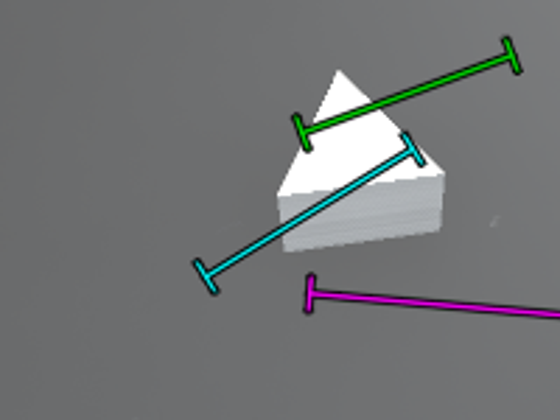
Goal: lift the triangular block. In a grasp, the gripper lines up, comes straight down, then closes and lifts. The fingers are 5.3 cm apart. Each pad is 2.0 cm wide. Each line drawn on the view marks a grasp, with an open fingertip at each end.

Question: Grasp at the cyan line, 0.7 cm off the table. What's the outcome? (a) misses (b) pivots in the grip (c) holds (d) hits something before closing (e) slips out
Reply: c
